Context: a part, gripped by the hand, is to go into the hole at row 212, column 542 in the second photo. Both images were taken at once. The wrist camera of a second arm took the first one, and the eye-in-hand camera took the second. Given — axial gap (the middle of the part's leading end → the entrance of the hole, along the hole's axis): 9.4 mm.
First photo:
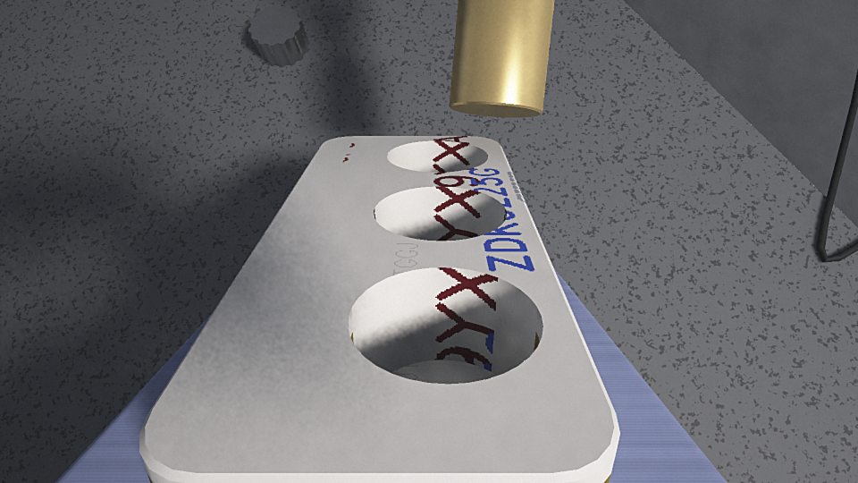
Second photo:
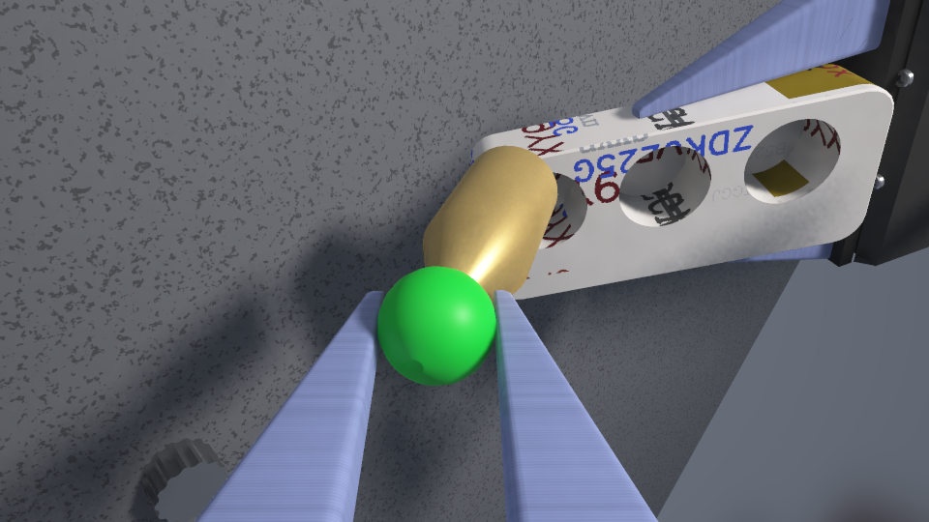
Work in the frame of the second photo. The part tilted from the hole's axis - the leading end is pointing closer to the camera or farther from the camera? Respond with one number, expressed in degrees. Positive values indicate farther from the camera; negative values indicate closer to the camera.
6.8
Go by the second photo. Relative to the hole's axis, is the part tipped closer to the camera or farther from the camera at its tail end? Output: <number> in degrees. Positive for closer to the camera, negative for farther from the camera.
6.8
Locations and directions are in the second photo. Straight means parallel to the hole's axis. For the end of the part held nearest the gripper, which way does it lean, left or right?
left
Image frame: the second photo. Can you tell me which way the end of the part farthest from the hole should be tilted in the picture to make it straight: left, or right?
Right
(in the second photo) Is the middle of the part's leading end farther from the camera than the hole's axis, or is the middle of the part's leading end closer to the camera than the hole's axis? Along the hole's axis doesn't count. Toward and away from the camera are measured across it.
closer
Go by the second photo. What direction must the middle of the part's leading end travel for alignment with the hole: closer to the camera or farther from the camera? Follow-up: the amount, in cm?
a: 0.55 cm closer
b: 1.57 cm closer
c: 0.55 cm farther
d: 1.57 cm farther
d
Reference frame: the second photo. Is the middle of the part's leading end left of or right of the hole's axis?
left
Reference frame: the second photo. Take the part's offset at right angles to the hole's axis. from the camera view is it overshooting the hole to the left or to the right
to the left
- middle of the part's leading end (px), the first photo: (495, 111)
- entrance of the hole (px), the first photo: (437, 155)
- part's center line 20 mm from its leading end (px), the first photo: (502, 31)
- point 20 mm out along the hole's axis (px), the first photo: (438, 73)
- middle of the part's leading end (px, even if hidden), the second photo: (511, 188)
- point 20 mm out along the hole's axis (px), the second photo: (554, 252)
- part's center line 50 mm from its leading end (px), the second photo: (447, 307)
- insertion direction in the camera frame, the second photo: [-0.04, -0.59, 0.80]
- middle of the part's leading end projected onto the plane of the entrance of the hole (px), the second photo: (508, 171)
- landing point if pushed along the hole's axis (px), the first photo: (493, 146)
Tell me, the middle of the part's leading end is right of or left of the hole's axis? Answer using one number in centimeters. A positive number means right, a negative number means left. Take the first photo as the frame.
1.45
